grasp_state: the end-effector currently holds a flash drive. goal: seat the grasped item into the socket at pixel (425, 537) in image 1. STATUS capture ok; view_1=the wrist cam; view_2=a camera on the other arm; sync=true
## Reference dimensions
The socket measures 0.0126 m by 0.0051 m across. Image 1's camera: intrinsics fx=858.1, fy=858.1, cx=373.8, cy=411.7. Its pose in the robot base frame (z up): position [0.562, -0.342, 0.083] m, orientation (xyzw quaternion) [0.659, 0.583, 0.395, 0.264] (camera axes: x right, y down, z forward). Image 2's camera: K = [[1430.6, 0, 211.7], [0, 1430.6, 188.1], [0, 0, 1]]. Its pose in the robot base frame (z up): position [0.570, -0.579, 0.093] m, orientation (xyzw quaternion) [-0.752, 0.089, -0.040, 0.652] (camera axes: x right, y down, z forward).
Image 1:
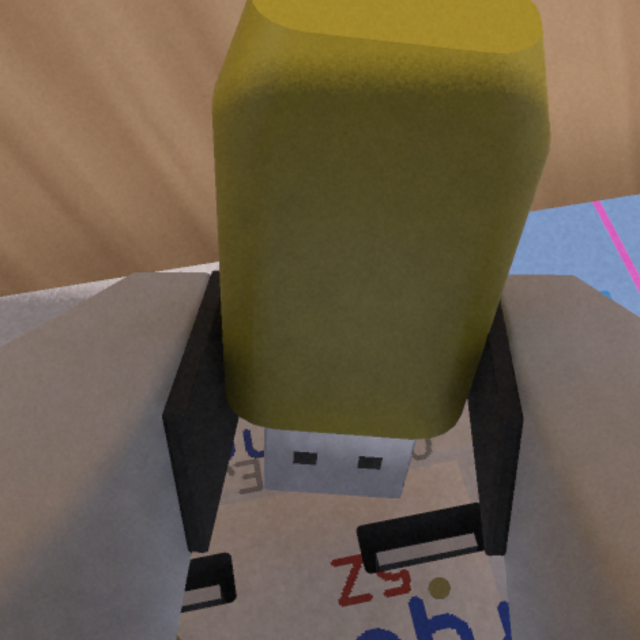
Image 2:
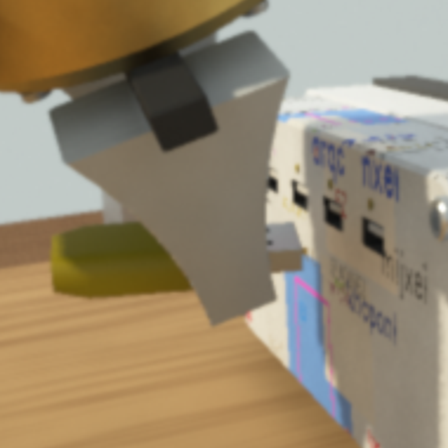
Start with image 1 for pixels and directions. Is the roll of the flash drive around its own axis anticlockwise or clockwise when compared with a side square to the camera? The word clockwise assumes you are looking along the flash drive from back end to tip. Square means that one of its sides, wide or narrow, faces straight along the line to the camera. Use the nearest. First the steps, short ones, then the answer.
Across its tip, its midline runs from [265, 468] to [400, 478]
Square to the camera, that would run from [266, 464] to [400, 482]
So it's rolled about 4° anticlockwise
Answer: anticlockwise

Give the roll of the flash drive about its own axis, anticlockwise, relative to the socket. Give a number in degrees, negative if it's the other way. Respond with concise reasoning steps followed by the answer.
Across its tip, its midline runs from [265, 468] to [400, 478]
Matched to the socket, that would run from [265, 482] to [399, 465]
So it's rolled about 13° clockwise
Answer: -13

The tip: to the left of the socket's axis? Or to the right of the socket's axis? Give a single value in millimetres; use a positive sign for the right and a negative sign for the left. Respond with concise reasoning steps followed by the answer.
Tip at [333, 473], socket at [425, 537]
Gap along the axis ≈ 8.6 mm
Pushed straight in, it lands at [337, 518]
Its miss has a component of 87.3 px to the left
Scale that way ≈ 10.42 px/mm
Offset = 87.3 / 10.42 = 8.4 mm
Answer: -8.4

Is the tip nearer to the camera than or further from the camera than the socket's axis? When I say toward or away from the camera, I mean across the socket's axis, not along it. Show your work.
Image 1: tip at [333, 473], socket at [425, 537]
Image 2: tip at [298, 245], socket at [332, 213]
Let g be the gap along the axis, d the offset away from image 1's camera, and s the offset to the right in image 1
s ≈ -8.4 mm
In image 1 it looks 4.7 mm out along the axis: 0.44 g + 0.89 d + 0.1 s = 4.7
In image 2 it looks 6.5 mm out along the axis: 0.97 g + 0.1 d + 0.24 s = 6.5
Solving: g = 8.6 mm, d = 2.0 mm
Answer: further

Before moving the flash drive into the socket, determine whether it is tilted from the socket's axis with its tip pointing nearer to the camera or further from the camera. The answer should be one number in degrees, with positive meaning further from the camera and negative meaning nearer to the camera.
-2

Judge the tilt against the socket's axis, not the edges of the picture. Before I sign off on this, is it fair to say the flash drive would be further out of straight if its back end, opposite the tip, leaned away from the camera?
Yes

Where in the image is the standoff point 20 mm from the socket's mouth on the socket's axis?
[436, 421]

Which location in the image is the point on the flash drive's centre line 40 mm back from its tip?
[391, 61]

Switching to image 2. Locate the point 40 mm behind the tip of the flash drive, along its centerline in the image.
[70, 262]

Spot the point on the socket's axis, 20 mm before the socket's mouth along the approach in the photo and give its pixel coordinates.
[225, 223]

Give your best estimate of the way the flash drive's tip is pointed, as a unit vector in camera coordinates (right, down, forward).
[1.00, -0.07, 0.06]

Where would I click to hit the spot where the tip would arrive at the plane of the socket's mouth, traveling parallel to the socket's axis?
[345, 241]

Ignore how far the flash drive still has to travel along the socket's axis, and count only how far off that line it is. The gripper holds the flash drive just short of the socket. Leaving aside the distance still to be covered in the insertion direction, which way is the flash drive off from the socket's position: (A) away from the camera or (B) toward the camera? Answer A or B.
B

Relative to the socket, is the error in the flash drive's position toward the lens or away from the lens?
Toward the lens

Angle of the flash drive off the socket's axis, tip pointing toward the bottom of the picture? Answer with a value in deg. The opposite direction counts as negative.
+1
